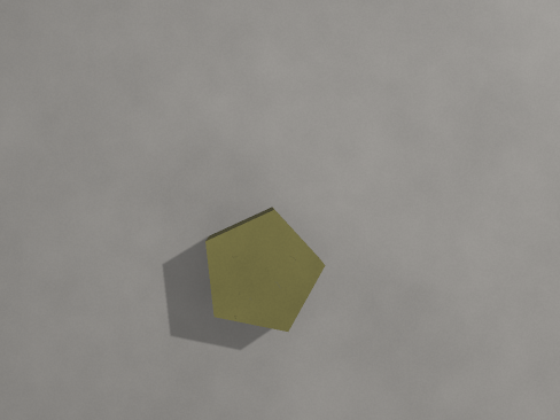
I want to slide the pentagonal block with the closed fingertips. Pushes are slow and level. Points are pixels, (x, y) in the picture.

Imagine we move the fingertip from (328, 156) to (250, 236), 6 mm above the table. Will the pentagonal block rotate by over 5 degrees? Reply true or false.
true
